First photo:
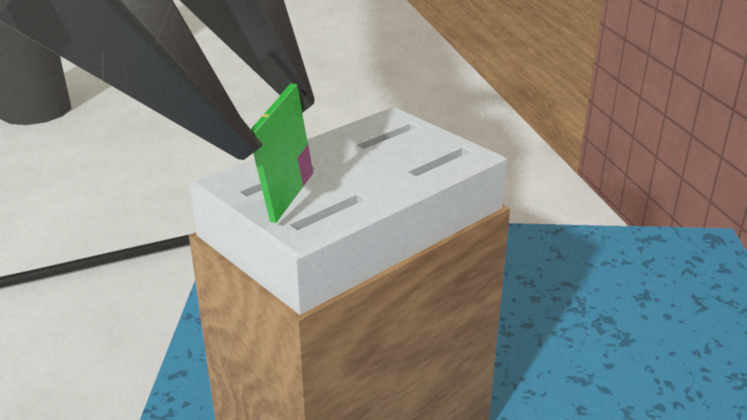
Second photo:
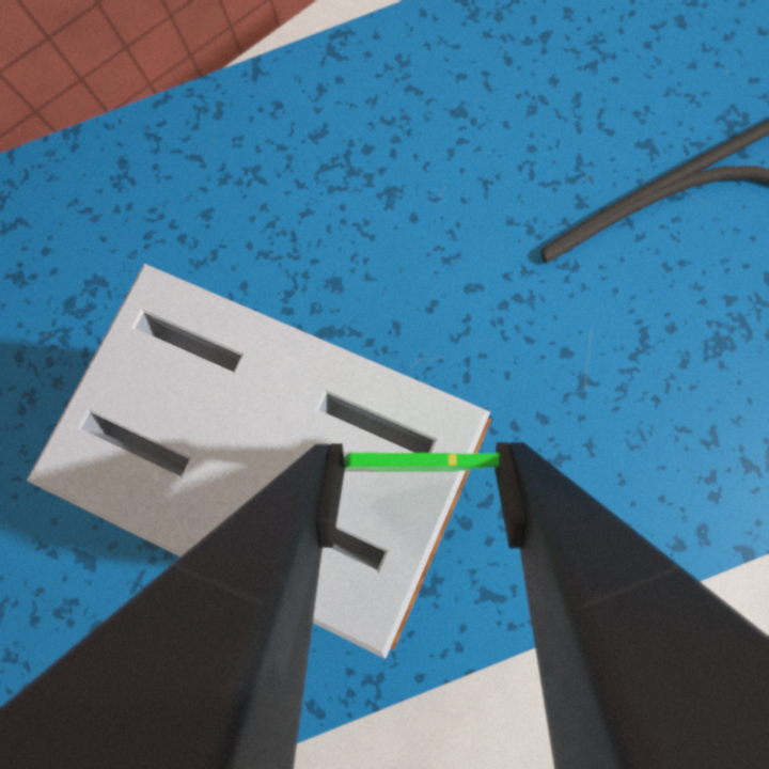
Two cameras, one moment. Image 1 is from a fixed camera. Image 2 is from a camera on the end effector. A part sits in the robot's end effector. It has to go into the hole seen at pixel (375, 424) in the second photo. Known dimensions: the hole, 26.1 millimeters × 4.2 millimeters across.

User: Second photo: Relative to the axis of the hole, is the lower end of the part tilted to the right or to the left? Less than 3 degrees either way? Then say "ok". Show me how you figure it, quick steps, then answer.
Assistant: Lower end at (395, 466)
30 mm back along its center line: (423, 460)
If it were straight, that would be at (388, 455)
The difference has a component of 35.2 px to the right
At about 6.24 px/mm, that's 35.2 / 6.24 = 5.6 mm
Its rear end leans asin(5.6 / 30) = 11° that way, so its lower end points to the left
So: left

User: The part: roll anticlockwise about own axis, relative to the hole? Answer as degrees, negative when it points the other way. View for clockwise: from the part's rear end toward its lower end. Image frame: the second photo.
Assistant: 24

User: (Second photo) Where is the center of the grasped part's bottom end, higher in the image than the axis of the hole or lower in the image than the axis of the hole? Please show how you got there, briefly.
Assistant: Lower end at (395, 466), hole at (375, 424)
Gap along the axis ≈ 4.8 mm
Pushed straight in, it lands at (396, 468)
Its miss has a component of 43.5 px toward the bottom of the picture
Scale that way ≈ 4.6 px/mm
Offset = 43.5 / 4.6 = 9.5 mm
So: lower

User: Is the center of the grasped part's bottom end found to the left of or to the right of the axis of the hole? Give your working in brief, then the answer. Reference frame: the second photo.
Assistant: Lower end at (395, 466), hole at (375, 424)
Gap along the axis ≈ 4.8 mm
Pushed straight in, it lands at (396, 468)
Its miss has a component of 20.8 px to the right
Scale that way ≈ 4.59 px/mm
Offset = 20.8 / 4.59 = 4.5 mm
So: right
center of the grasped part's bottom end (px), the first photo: (292, 197)
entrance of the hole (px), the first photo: (328, 210)
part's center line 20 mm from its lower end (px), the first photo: (280, 142)
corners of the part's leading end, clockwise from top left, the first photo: (307, 172), (313, 173), (276, 223), (270, 222)
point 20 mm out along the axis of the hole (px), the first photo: (326, 150)
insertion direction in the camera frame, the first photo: [0.00, 0.85, 0.52]
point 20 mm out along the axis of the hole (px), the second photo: (368, 411)
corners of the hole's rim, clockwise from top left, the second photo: (326, 392), (434, 440), (426, 457), (318, 409)
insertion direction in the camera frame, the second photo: [0.06, 0.19, 0.98]
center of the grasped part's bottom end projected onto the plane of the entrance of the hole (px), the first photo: (293, 210)

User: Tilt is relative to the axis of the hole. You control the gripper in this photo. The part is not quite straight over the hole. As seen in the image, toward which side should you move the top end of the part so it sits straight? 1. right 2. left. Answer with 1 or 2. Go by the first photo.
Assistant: 1

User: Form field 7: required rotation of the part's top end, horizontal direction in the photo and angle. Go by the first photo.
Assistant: Right, 6°
